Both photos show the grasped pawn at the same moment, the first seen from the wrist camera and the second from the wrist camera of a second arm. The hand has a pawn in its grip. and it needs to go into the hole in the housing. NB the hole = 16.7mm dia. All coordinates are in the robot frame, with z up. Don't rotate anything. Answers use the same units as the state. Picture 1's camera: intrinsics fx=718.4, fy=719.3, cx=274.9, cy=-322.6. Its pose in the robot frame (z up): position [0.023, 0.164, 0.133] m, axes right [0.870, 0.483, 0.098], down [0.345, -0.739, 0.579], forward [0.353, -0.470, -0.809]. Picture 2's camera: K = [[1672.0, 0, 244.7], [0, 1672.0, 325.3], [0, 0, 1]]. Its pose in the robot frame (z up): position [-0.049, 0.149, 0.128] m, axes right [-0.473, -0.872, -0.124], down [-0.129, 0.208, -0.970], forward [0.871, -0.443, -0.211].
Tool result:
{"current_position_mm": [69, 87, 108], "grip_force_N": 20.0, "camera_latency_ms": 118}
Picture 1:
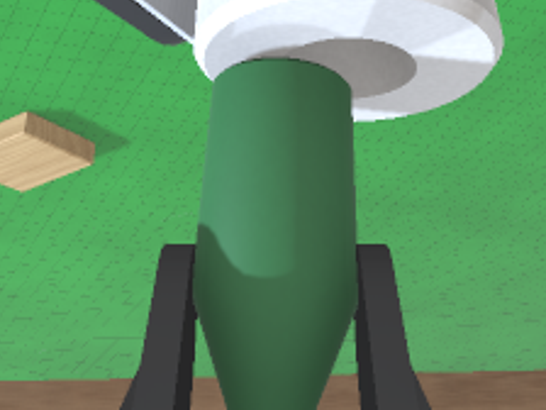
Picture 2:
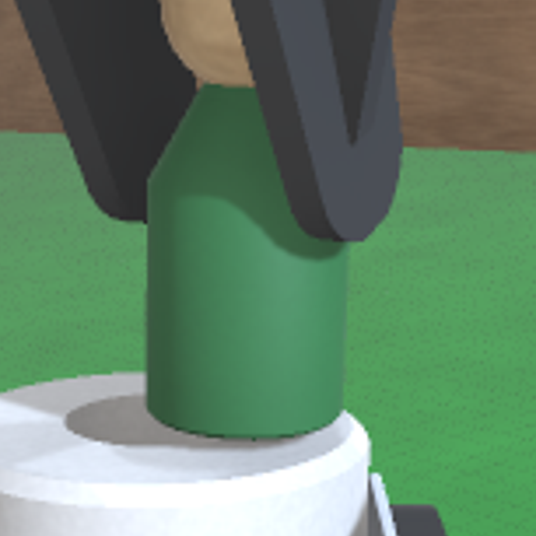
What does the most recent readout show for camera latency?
118 ms
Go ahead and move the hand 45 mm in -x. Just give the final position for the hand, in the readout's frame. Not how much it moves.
[24, 87, 108]
